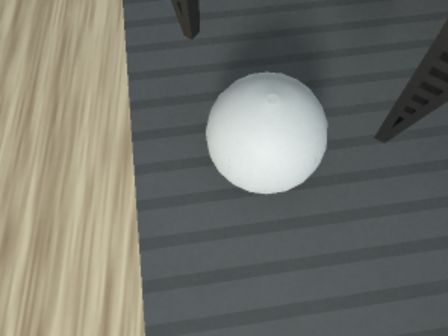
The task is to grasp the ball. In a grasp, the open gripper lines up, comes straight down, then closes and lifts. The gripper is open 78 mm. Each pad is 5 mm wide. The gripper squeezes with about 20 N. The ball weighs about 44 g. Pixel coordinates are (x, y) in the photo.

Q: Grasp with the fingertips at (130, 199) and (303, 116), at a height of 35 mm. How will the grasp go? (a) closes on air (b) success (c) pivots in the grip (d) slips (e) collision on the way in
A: e
